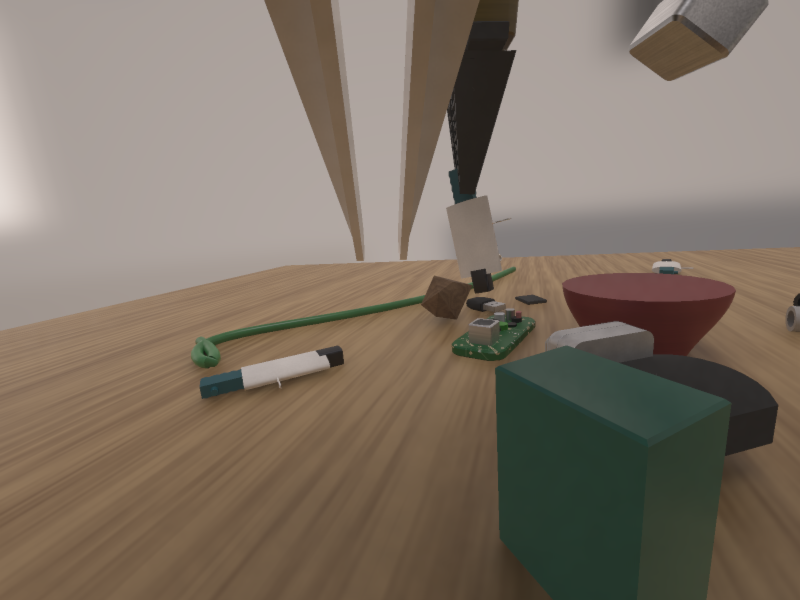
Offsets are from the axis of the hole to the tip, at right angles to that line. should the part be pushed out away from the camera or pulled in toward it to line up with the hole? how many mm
pulled in toward the camera, 4.4 mm

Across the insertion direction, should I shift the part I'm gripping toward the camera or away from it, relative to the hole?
I should shift it toward the camera.

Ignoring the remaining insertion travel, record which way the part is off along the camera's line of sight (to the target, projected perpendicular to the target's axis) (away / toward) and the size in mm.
Away, 4.4 mm

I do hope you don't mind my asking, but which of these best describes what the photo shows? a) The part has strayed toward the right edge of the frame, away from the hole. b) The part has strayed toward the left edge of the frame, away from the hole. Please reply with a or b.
a

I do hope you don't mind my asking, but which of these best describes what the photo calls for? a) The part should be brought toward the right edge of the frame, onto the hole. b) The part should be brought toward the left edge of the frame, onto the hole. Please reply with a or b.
b

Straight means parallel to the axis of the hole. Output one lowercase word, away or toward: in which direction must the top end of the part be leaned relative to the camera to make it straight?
toward

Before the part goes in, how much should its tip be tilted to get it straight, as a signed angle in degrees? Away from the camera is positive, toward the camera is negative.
+7°

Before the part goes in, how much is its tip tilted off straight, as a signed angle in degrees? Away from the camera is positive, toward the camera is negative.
-7°

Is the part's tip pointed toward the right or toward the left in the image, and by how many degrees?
Toward the right, 10°

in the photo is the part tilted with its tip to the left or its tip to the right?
right
